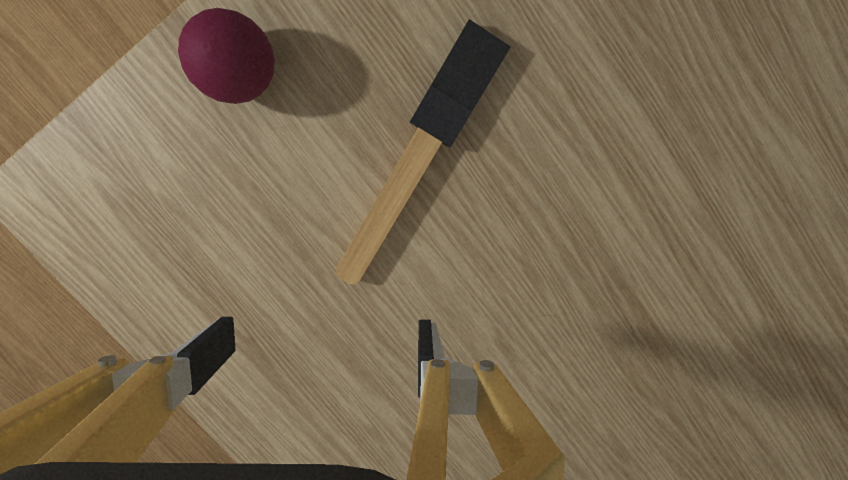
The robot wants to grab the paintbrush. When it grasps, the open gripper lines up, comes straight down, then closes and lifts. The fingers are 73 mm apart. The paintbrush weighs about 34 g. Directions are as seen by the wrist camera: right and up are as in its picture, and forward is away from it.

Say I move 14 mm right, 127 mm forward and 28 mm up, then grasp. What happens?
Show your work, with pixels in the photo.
Open fingertips: [335, 253] and [440, 255]
Their height above the table: 4 mm
Way in: clear.
The fingers overlap it by 8 mm from their tips.
Width at the pads: 24 mm
Once gripped, the pads press on it head-on.
Weight: about 34 g
Center of mass: [422, 148], 85 mm horizontally from the middle of where it's gripped
The pads can hold that.
Answer: It's held firmly, and lifts cleanly.
